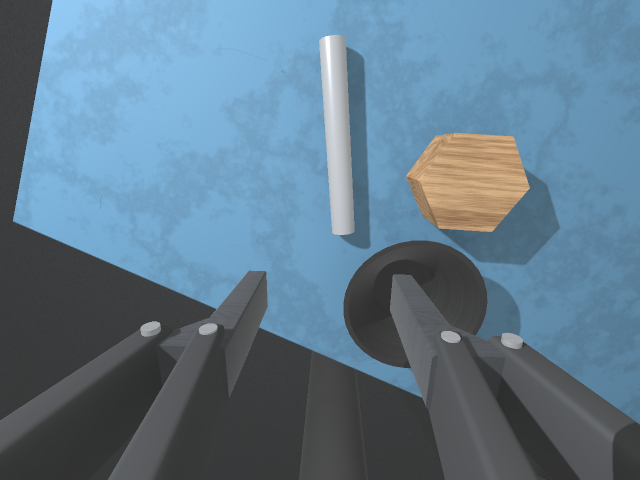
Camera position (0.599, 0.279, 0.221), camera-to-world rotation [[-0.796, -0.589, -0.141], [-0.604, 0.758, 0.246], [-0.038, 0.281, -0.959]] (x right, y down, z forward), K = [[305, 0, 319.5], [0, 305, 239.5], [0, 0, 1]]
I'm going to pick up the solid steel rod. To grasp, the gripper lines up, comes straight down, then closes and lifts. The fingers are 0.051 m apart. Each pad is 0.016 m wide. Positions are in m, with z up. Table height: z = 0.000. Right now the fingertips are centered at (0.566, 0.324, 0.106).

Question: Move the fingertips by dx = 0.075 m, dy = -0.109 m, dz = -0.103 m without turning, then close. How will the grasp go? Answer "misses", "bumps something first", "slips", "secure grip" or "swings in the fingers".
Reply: misses

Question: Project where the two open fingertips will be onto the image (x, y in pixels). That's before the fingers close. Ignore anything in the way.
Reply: (301, 19) and (384, 18)

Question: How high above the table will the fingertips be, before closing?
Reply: 0.004 m
